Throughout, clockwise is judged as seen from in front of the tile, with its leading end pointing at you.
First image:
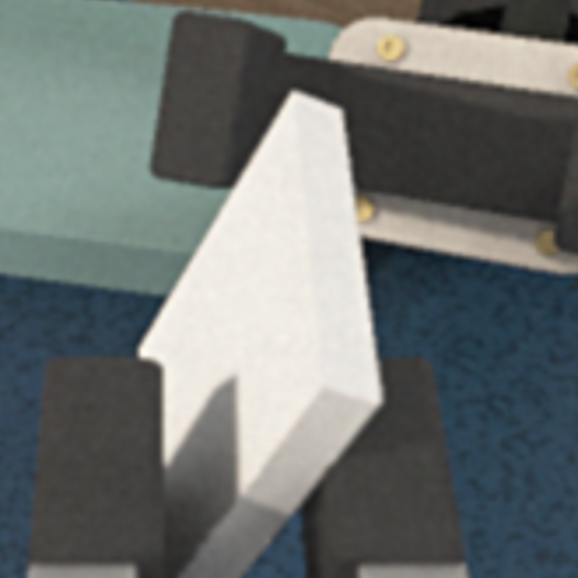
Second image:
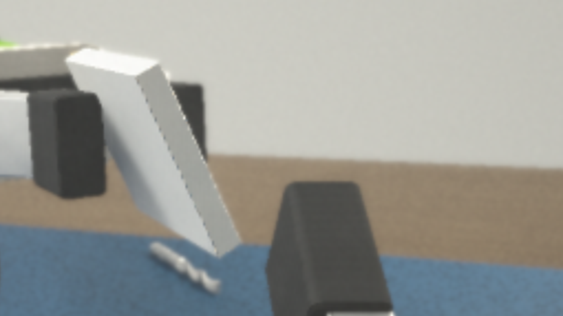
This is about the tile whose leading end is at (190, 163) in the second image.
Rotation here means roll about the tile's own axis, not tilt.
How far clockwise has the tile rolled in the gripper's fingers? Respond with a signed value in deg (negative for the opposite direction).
-24
